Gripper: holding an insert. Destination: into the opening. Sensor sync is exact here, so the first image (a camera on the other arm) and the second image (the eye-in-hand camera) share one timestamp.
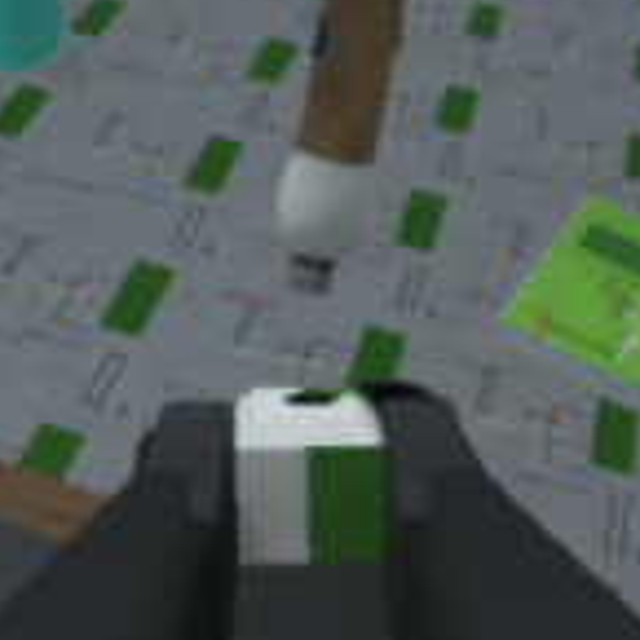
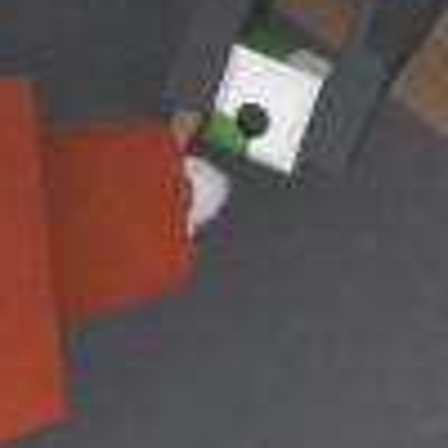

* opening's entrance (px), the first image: (311, 398)
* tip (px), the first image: (307, 286)
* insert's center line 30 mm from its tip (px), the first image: (357, 44)
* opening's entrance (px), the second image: (252, 120)
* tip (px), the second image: (215, 186)
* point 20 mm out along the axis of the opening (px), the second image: (217, 149)
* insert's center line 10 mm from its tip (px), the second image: (187, 191)
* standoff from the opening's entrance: 11.4 mm
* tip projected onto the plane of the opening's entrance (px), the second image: (234, 168)
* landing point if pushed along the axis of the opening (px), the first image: (309, 377)
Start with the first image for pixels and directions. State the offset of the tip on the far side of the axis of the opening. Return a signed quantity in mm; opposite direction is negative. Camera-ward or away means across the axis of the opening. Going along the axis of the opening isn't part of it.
9.3
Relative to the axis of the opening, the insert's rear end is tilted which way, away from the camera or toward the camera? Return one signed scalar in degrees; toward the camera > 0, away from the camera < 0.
6.3
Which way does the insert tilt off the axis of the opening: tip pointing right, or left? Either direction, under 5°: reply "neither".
left
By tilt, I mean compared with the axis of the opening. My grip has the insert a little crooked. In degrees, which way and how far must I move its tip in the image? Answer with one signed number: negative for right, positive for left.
-12.0°
